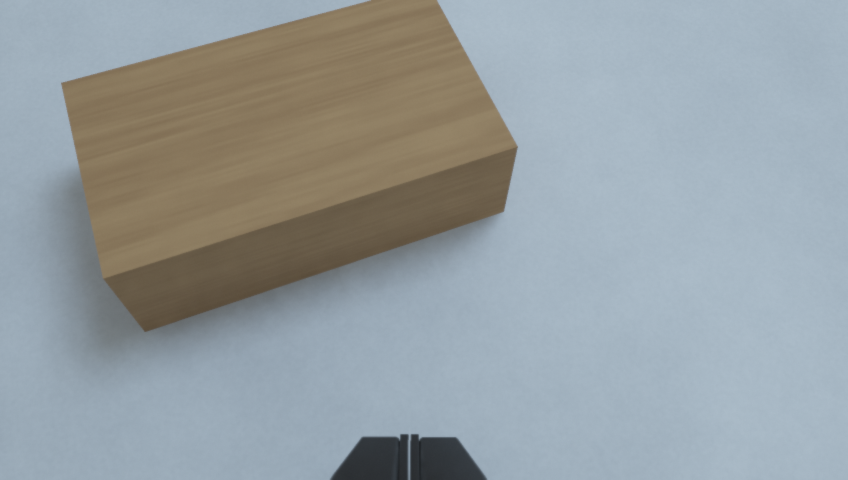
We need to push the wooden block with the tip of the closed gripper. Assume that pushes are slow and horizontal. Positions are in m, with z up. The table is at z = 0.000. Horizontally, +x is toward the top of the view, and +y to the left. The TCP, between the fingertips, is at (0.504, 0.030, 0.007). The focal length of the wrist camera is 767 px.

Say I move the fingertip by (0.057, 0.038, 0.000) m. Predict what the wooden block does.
It slides, and turns clockwise by about 50° (seen from above).
